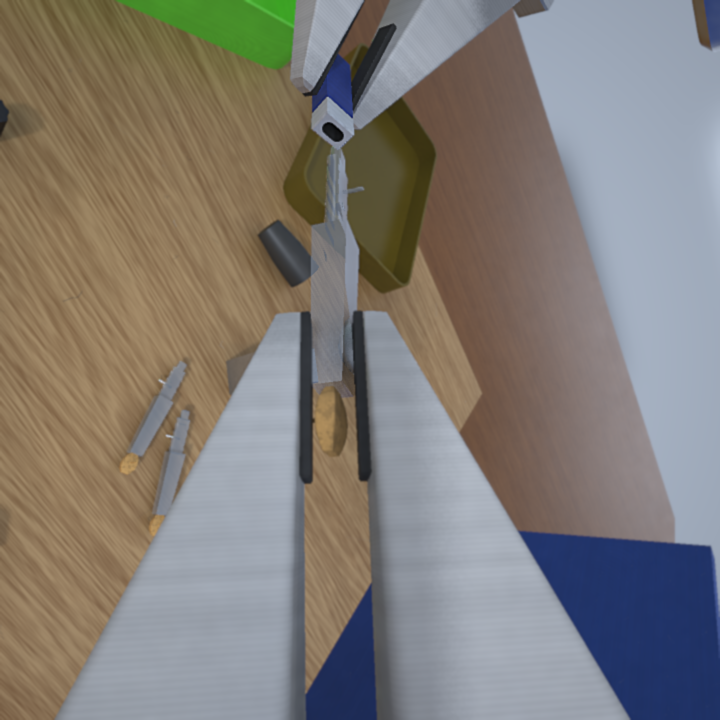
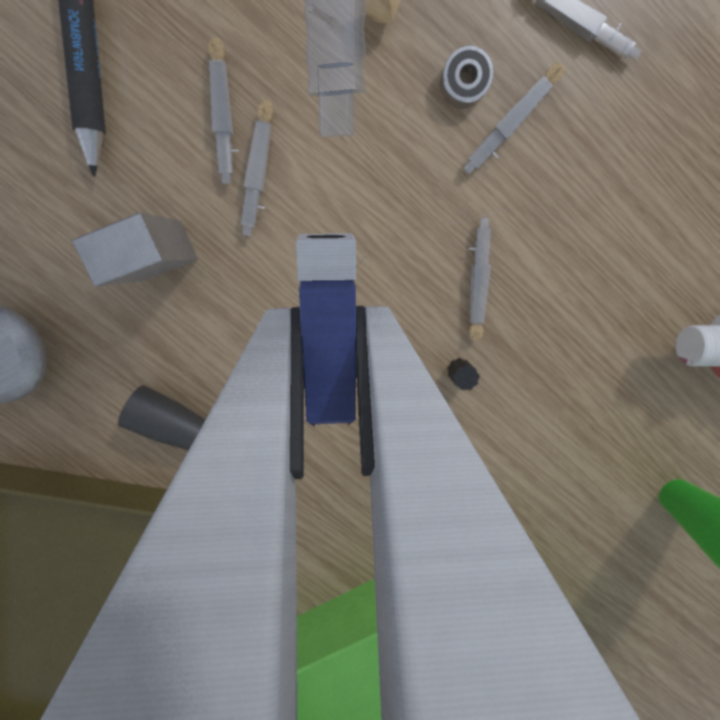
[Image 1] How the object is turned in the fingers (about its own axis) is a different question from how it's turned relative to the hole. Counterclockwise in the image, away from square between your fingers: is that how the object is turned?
Yes
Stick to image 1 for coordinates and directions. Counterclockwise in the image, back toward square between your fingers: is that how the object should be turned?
No
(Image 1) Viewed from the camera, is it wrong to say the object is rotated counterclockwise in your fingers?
No
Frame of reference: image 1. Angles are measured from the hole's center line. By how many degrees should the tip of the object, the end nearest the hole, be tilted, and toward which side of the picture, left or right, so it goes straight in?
2.0° to the left
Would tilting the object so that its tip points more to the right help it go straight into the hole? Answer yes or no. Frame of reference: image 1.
no
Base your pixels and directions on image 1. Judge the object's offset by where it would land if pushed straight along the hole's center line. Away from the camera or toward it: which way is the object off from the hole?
toward
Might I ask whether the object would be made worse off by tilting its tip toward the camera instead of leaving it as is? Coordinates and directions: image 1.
Yes
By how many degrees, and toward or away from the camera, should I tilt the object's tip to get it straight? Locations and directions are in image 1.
2.1 degrees, away from the camera.
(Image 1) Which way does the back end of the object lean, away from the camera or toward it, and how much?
Away from the camera, 2.1 degrees.
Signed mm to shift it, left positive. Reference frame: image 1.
1 mm
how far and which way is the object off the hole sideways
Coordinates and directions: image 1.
1 mm right
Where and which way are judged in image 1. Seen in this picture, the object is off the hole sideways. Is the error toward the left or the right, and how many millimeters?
Toward the right, 1 mm
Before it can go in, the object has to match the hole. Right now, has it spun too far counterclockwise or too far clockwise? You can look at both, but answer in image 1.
clockwise
